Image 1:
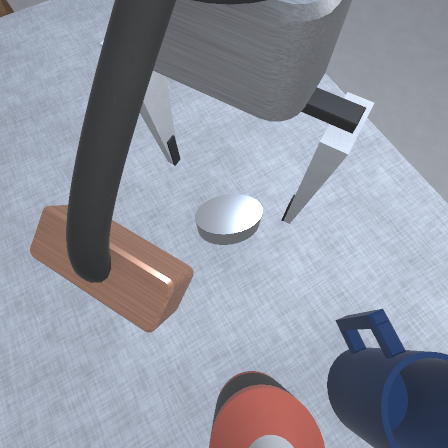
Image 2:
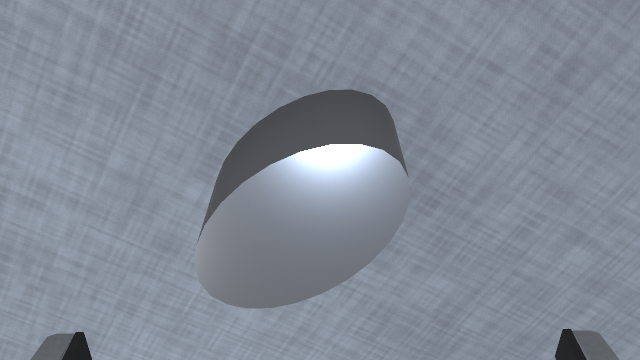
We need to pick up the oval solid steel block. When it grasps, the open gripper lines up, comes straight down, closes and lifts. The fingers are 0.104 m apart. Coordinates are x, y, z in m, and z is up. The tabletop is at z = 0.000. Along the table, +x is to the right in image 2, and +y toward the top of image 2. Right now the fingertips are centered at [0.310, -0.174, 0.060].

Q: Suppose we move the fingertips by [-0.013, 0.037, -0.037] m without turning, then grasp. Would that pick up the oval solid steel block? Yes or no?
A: No

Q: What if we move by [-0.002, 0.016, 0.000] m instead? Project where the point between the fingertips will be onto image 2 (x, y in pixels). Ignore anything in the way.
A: [314, 289]

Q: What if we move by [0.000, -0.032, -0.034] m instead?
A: [322, 333]

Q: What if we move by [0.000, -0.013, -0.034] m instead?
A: [322, 284]
